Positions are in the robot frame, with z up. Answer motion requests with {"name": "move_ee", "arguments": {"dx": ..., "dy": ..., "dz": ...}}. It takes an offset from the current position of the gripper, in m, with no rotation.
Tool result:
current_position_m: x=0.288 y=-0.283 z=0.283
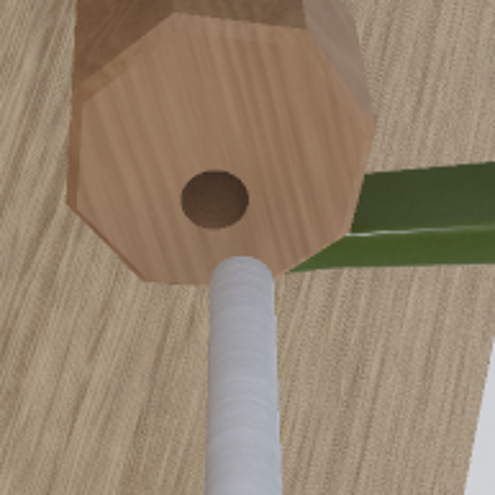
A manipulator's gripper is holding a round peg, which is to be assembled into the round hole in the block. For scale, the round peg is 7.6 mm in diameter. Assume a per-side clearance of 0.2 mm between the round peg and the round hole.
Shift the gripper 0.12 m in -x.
{"name": "move_ee", "arguments": {"dx": -0.120, "dy": 0.000, "dz": 0.000}}
